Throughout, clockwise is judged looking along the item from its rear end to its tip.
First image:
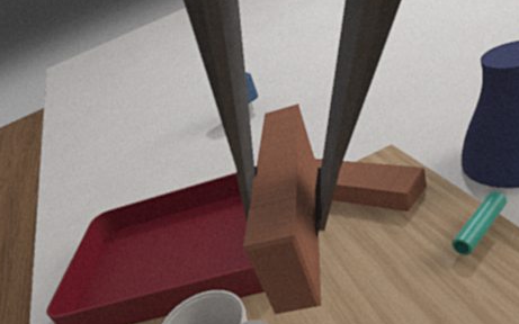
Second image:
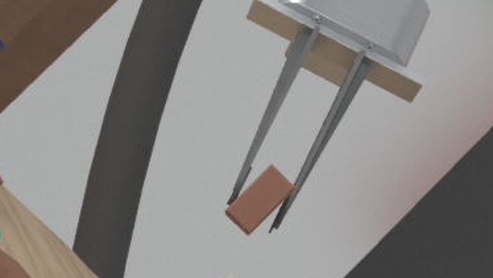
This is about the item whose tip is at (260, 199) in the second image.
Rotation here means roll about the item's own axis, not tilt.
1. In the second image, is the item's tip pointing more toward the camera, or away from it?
toward

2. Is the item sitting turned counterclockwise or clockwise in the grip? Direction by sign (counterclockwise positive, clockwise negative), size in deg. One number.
18.1
